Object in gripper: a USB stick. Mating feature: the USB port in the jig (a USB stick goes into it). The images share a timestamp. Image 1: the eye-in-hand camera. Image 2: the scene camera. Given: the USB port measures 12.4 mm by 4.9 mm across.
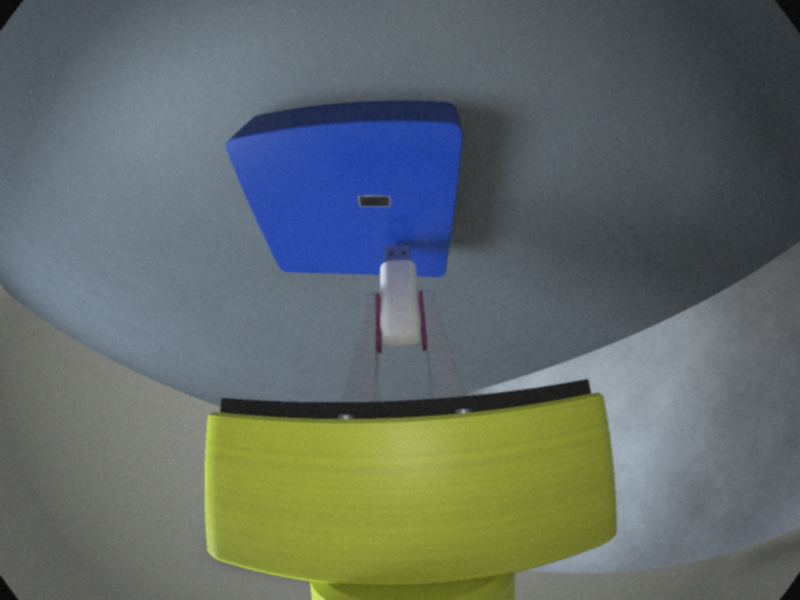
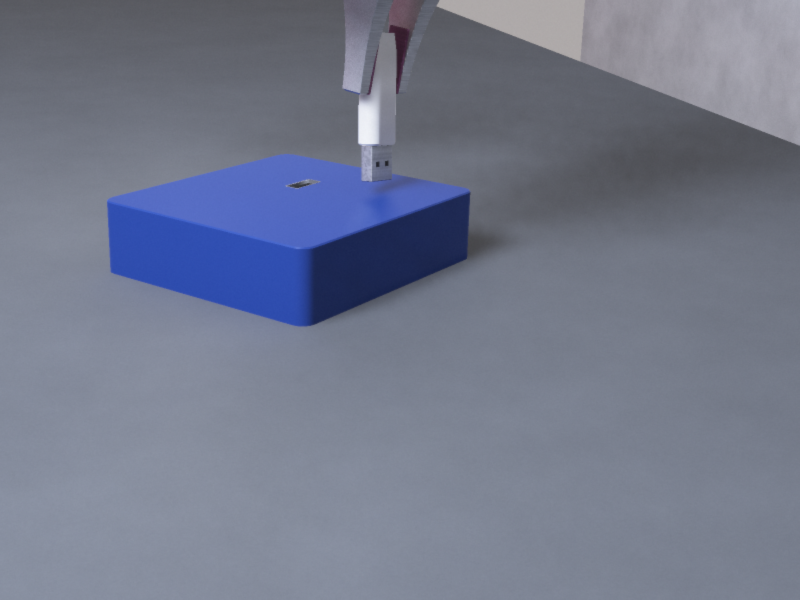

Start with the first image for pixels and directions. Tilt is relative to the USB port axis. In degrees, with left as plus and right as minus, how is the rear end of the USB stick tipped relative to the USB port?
-5°
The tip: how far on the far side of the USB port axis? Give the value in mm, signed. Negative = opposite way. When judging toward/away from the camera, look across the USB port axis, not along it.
23
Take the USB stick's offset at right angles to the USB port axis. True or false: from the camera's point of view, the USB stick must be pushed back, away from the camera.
False
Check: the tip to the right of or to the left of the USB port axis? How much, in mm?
Right, 13 mm
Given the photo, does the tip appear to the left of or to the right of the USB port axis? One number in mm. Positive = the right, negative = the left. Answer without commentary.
13
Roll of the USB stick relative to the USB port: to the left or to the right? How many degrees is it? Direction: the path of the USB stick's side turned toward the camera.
Left, 1°
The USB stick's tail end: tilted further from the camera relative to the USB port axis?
No
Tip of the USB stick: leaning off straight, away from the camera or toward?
Away
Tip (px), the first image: (397, 249)
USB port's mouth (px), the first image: (374, 201)
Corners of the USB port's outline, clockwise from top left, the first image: (358, 196), (389, 196), (389, 205), (360, 205)
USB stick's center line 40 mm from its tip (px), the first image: (400, 319)
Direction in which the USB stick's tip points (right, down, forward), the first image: [-0.03, -0.77, 0.63]
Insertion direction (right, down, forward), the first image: [0.08, -0.83, 0.55]
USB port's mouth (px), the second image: (303, 183)
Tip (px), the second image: (376, 180)
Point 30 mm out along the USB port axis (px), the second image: (303, 96)
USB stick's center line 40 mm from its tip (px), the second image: (377, 59)
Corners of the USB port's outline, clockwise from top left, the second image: (286, 186), (308, 179), (319, 181), (297, 188)
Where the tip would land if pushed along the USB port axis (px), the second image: (376, 190)
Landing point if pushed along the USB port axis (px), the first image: (397, 243)
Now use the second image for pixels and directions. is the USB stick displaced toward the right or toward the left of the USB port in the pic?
toward the right
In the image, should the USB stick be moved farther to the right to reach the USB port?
No
